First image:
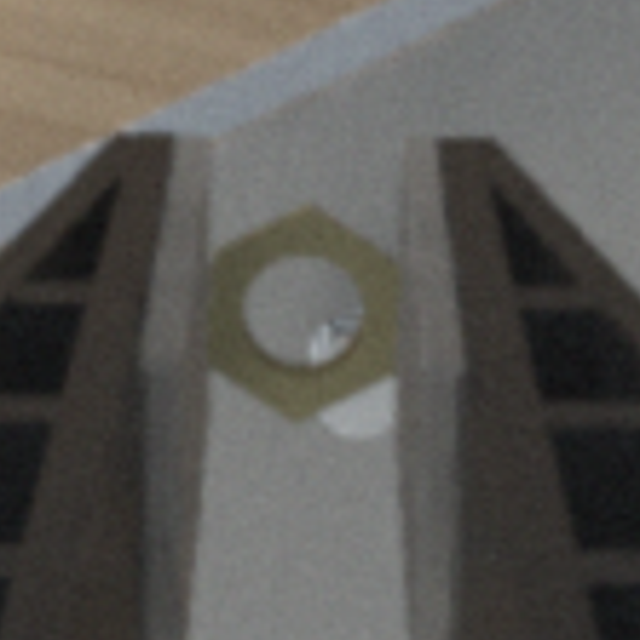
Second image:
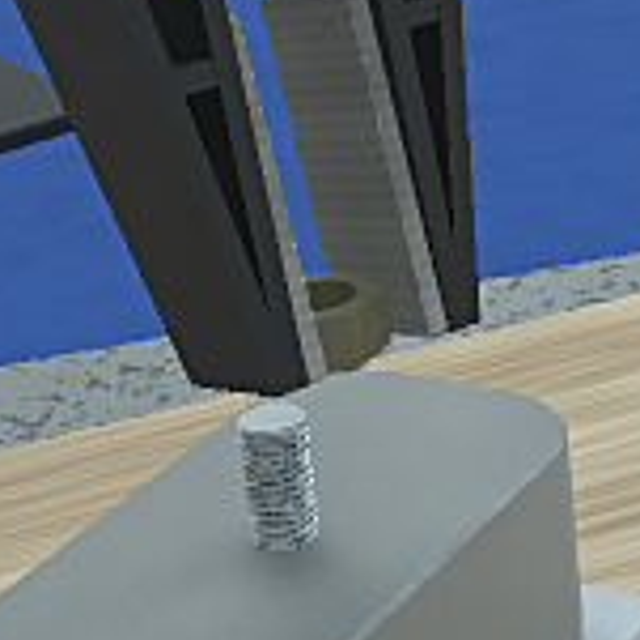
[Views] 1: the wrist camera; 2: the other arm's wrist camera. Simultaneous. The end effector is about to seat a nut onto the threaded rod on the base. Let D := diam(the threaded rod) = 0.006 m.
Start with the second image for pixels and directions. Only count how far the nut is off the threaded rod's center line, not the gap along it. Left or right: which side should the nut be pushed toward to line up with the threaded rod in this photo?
left
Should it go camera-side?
No.
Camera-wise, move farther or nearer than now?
Farther
